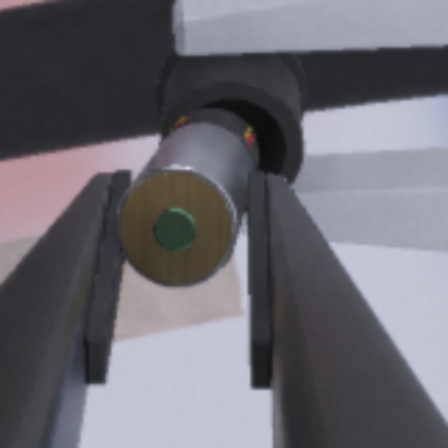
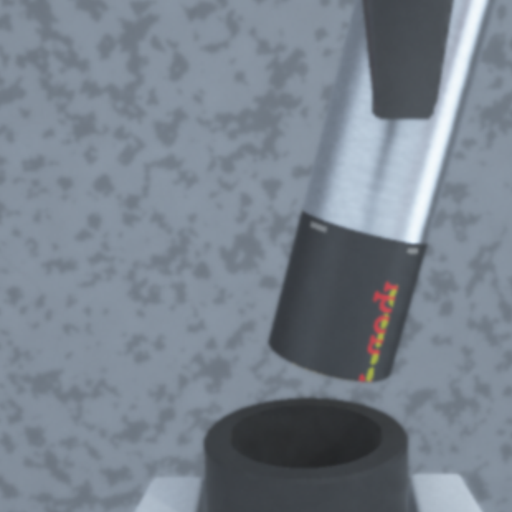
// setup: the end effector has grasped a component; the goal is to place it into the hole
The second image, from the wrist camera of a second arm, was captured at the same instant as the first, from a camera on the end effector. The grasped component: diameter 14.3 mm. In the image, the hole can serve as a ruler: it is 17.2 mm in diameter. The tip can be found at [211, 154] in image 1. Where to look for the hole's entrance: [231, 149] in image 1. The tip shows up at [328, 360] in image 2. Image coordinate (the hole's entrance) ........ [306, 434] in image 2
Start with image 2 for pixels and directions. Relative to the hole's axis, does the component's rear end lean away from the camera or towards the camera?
Away
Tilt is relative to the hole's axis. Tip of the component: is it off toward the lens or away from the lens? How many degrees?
Toward the lens, 4°
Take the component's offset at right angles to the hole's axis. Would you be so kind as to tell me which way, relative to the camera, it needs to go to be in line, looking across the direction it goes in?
Toward the camera
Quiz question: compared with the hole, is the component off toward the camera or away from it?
Away from it
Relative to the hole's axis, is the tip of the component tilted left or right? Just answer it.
Left
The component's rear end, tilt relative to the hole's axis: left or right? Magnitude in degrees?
Right, 15 degrees
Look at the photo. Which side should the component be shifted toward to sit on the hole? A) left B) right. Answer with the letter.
A
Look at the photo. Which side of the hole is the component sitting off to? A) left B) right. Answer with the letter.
B
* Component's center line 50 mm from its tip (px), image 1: [175, 228]
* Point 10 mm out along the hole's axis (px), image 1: [231, 176]
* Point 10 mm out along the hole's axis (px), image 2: [305, 348]
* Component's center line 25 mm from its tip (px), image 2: [387, 142]
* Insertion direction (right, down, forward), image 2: [0.01, 0.97, 0.25]
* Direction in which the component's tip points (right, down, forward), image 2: [-0.25, 0.95, 0.19]
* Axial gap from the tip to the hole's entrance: 8 mm
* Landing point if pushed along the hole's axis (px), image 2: [328, 423]
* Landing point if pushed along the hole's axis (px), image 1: [212, 134]
